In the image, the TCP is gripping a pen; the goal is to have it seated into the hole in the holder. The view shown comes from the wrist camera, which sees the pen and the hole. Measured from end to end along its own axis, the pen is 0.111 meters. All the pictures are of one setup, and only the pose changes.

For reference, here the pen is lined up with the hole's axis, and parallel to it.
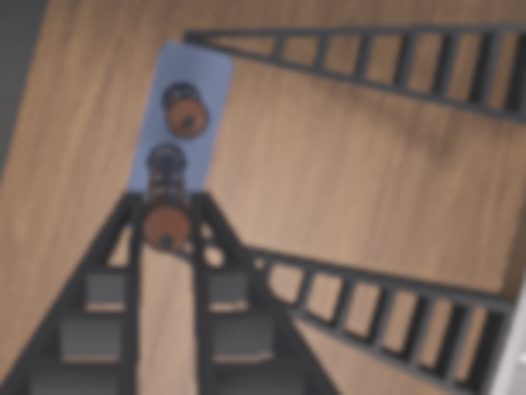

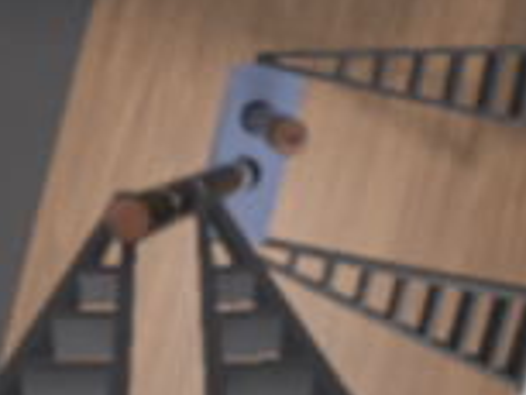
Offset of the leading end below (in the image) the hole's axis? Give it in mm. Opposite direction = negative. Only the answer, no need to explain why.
-3

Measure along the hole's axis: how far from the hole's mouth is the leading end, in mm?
Hard to tell from nearly end-on: probably 23 to 51 mm. A look from the side would help.

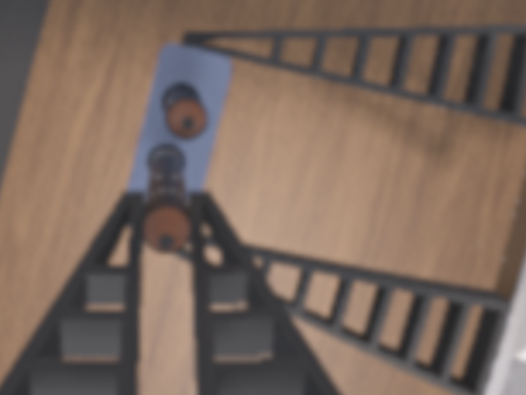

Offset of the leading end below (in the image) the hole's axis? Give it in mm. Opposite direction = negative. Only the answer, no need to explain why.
0

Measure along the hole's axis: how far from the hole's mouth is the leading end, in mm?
Hard to tell from nearly end-on: probably 0 to 26 mm. A look from the side would help.

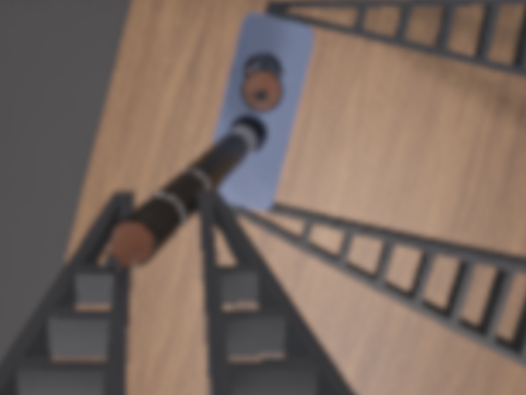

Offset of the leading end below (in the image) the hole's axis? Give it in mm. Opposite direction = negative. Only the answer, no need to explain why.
+1

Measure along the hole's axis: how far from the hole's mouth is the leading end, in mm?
Hard to tell from nearly end-on: probably 2 to 28 mm. A look from the side would help.
